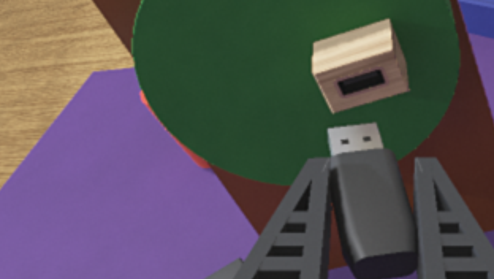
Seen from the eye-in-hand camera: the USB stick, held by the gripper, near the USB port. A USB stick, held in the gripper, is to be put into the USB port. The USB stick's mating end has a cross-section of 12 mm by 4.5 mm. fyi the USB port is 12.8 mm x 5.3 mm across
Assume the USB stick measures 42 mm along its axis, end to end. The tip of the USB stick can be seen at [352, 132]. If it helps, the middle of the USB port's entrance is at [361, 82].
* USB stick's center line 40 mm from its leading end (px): [384, 258]
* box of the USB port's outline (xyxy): [336, 68, 386, 96]
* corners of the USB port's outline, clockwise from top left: [336, 81], [380, 68], [386, 83], [343, 96]
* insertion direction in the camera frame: [-0.02, -0.69, 0.72]
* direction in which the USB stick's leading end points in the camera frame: [-0.17, -0.67, 0.72]
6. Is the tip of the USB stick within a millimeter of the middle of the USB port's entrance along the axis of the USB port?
no
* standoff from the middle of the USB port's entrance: 24.9 mm
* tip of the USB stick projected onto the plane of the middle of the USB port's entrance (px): [350, 71]
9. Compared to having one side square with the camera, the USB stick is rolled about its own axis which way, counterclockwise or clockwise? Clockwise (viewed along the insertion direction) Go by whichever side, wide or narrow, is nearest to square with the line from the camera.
clockwise
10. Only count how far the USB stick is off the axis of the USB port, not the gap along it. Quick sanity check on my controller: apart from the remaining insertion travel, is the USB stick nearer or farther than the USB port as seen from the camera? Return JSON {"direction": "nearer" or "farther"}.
{"direction": "nearer"}
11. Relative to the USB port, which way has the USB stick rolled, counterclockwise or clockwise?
clockwise
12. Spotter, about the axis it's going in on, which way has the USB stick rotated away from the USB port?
Clockwise
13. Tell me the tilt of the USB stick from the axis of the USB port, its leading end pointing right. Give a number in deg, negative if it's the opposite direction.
-8.5
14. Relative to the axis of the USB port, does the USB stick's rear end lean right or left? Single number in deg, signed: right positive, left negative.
8.5
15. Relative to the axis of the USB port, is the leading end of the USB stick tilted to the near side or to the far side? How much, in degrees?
far side, 0.2°
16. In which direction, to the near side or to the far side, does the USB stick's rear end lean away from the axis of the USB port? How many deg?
near side, 0.2°
